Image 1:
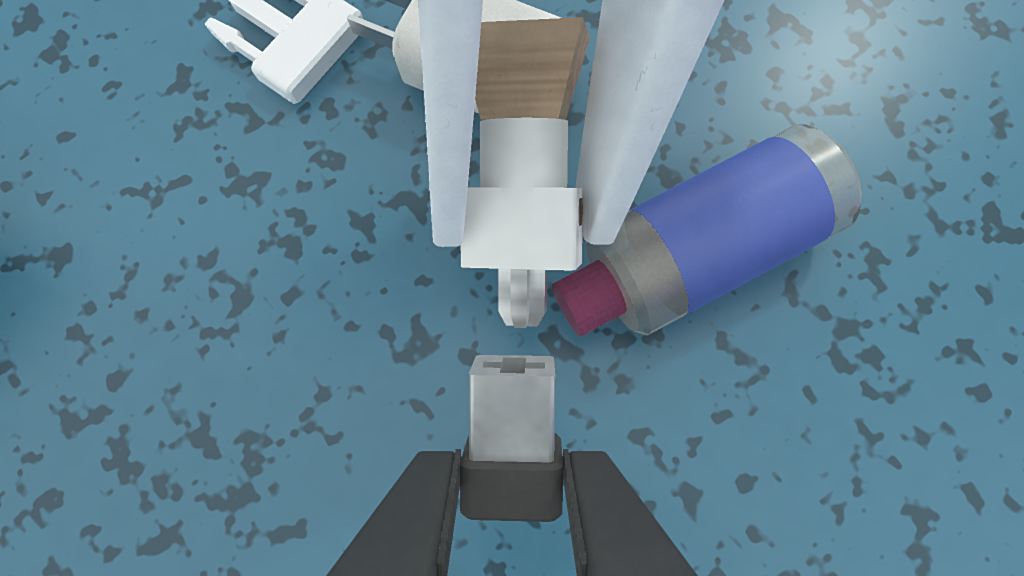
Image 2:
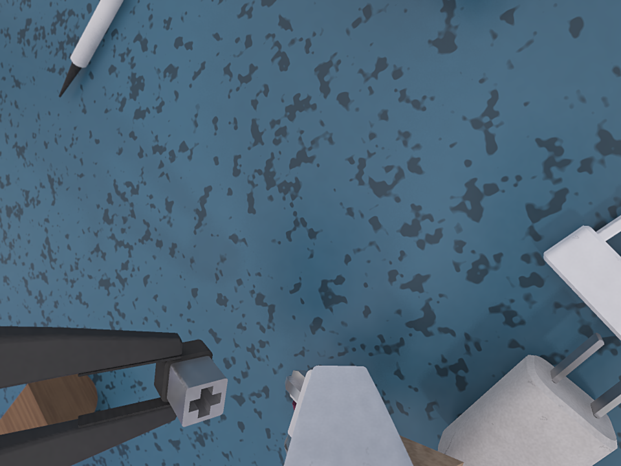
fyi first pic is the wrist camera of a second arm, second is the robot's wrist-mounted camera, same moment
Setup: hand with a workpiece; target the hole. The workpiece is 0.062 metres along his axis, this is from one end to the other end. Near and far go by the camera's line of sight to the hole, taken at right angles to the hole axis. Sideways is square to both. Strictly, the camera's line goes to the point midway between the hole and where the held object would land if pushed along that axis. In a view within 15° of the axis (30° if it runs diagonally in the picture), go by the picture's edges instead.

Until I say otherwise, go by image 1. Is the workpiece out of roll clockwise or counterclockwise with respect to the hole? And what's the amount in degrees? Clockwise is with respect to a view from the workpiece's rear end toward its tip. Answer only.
clockwise, 9°
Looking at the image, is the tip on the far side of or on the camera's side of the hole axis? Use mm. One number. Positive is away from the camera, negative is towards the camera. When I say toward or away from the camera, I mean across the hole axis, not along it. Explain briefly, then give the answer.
Image 1: tip at [522, 324], hole at [513, 365]
Image 2: tip at [293, 378], hole at [205, 402]
Let g be the gap along the axis, d the offset away from image 1's camera, and s the offset to the right in image 1
s ≈ 1.7 mm
In image 1 it looks 8.8 mm out along the axis: 0.97 g + 0.25 d = 8.8
In image 2 it looks 28.9 mm across the axis (right is positive): 0.87 d - 0.5 s = 28.9
Solving: g = 0.3 mm, d = 34.2 mm
So: 34.2
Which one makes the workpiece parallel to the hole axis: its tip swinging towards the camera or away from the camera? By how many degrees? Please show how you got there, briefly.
If it were straight, the workpiece would be seen about 79° from end-on
It's seen about 79° from end-on
Its rear end leans 79 - 79 = 0°
So: 0°
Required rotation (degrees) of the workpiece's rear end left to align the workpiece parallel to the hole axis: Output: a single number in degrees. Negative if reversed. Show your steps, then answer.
Tip at [522, 324]
50 mm back along its center line: [524, 89]
If it were straight, that would be at [524, 89]
The difference has a component of 0.3 px left
At about 4.79 px/mm, that's 0.3 / 4.79 = 0.1 mm
Its rear end leans asin(0.1 / 50) = 0° that way
So: 0
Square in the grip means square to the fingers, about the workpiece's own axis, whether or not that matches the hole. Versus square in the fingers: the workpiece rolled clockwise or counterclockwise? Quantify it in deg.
clockwise, 20°
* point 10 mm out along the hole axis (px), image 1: [513, 306]
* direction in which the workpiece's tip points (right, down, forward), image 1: [0.00, 0.99, 0.14]
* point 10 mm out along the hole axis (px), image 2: [219, 422]
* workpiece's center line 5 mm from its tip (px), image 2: [300, 386]
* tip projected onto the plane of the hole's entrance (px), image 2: [292, 378]
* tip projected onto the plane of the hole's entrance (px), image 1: [522, 326]
